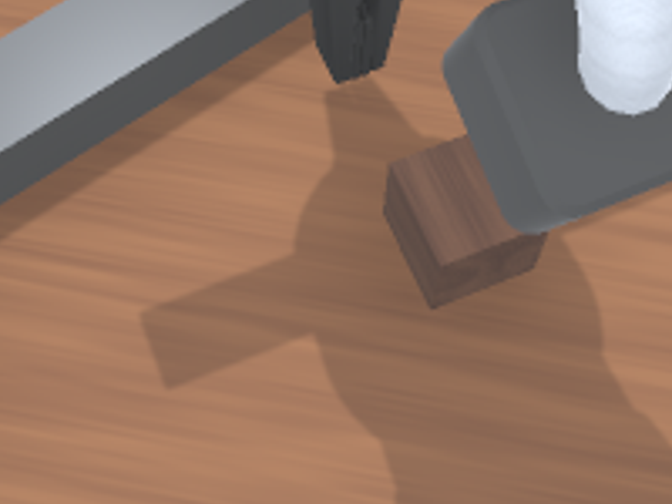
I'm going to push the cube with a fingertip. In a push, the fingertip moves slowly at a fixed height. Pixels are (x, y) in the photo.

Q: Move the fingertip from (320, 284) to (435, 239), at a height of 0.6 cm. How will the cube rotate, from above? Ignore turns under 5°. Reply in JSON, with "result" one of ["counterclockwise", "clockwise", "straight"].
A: {"result": "straight"}

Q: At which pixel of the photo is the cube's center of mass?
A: (463, 217)

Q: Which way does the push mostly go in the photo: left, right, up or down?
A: right
